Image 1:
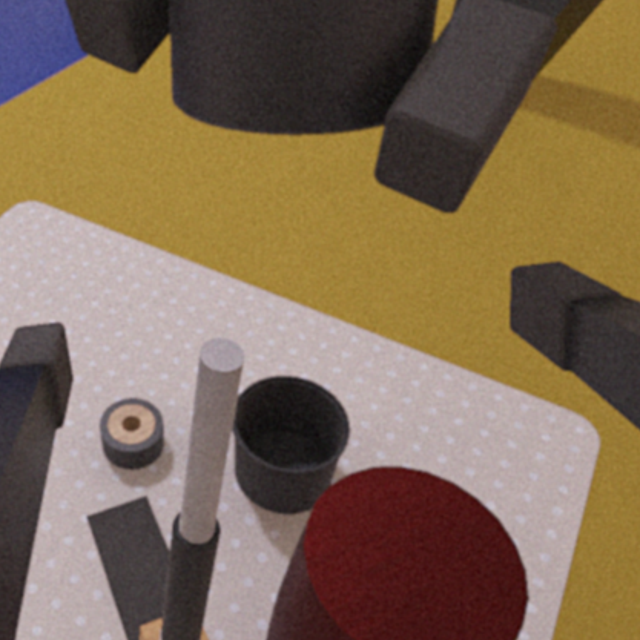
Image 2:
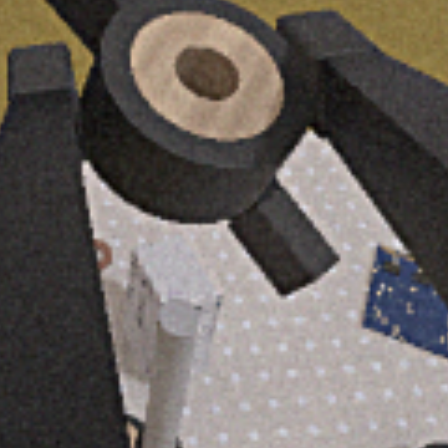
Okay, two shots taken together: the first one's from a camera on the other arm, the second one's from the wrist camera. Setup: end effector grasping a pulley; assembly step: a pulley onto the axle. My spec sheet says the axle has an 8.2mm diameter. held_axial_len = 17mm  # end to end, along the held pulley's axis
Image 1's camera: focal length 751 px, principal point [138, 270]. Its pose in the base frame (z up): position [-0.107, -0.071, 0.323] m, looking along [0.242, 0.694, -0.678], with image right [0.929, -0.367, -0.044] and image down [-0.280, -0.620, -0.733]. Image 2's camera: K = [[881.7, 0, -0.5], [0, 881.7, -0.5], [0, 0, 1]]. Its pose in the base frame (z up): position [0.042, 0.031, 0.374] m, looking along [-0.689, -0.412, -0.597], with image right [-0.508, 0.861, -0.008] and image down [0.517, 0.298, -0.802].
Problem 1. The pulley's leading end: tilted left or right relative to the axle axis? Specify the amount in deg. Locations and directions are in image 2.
left, 14°

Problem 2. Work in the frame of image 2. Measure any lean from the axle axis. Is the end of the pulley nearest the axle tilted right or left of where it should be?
left

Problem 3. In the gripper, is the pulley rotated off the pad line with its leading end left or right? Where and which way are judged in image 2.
left

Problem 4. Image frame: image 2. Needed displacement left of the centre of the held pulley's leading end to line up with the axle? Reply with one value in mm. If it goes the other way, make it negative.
-6

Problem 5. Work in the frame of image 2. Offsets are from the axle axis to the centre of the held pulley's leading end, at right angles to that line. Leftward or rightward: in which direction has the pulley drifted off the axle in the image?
Leftward

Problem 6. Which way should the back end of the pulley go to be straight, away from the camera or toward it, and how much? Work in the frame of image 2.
Away from the camera, 5 degrees.

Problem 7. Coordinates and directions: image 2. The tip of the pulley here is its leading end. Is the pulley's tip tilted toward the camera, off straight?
No.
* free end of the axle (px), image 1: [222, 354]
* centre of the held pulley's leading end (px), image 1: [294, 99]
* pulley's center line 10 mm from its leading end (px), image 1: [298, 19]
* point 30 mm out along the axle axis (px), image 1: [241, 222]
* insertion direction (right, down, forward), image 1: [-0.03, 0.75, 0.66]
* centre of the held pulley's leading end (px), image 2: [171, 135]
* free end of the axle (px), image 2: [179, 317]
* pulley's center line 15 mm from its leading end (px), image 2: [202, 80]
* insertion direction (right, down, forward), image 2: [0.05, 0.76, 0.65]
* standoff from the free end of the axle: 53 mm
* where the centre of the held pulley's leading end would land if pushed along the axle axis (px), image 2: [150, 313]
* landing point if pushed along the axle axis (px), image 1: [245, 372]
